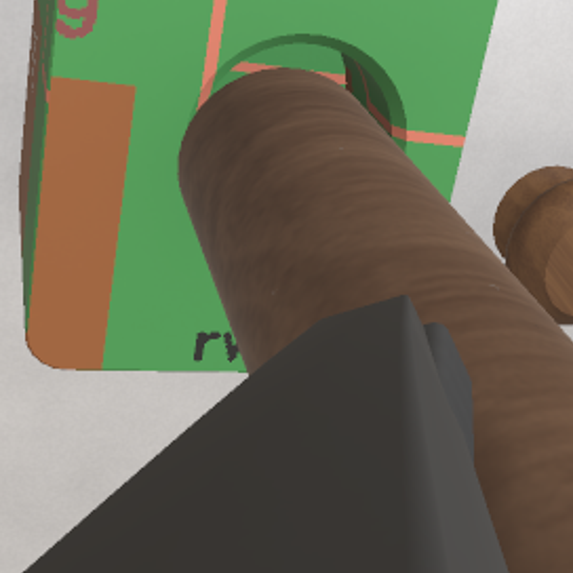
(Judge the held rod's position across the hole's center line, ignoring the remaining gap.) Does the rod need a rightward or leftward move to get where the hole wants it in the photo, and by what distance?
Rightward, 3.4 mm
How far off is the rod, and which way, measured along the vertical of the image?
1.7 mm toward the bottom
